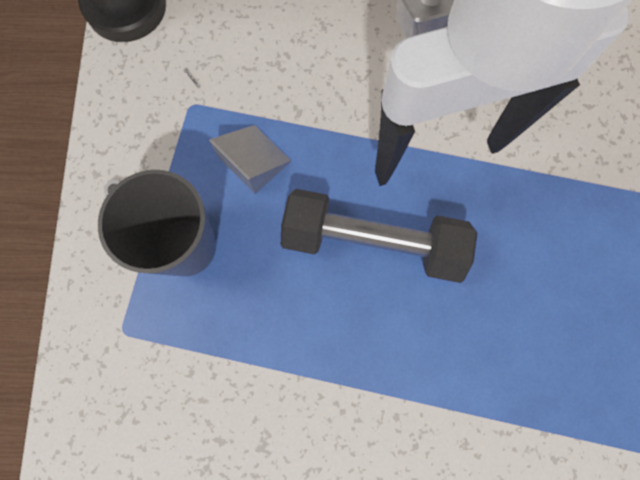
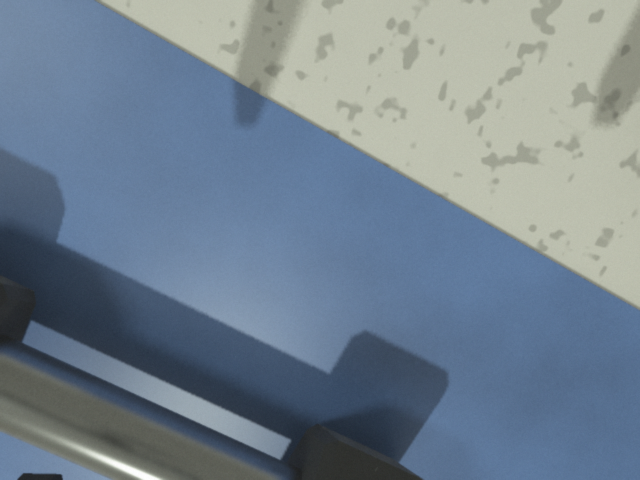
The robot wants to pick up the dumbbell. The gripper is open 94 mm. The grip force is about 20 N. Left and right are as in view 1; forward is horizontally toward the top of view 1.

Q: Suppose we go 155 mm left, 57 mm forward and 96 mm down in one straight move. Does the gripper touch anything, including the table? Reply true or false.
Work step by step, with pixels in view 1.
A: Path of the gripper's tip: (436, 162) to (266, 146)
Height above the table: 85 mm to -11 mm
After 121 mm, a finger hits the steel wedge at (270, 169).
Answer: true
